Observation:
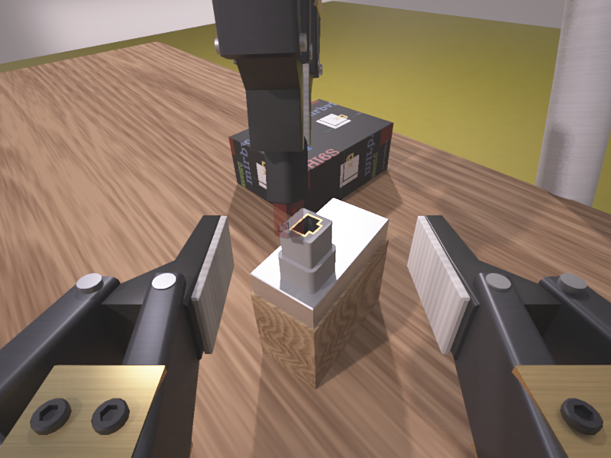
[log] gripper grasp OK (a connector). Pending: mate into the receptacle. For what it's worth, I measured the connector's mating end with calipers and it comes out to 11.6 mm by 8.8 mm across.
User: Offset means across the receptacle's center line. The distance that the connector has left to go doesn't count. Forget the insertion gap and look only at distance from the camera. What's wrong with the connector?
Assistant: Too close to the camera.
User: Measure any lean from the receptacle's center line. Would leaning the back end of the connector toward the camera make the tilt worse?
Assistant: No
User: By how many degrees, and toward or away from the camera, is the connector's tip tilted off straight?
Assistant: 22 degrees, toward the camera.
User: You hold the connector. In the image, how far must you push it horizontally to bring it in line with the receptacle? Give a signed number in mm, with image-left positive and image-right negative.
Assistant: -7 mm
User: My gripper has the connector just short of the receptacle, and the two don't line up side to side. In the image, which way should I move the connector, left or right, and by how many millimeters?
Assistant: Right, 7 mm
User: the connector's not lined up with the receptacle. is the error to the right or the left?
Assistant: to the left
